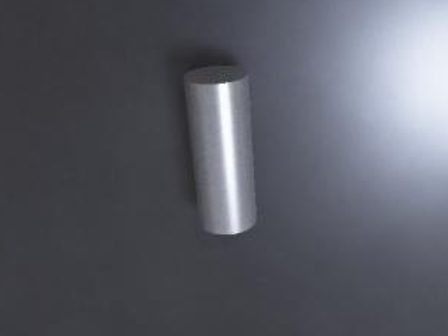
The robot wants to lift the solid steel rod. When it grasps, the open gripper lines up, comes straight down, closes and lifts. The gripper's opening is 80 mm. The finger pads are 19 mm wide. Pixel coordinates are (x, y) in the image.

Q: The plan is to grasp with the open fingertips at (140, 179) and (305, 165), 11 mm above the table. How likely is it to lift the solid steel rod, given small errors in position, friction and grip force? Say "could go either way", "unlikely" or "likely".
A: likely
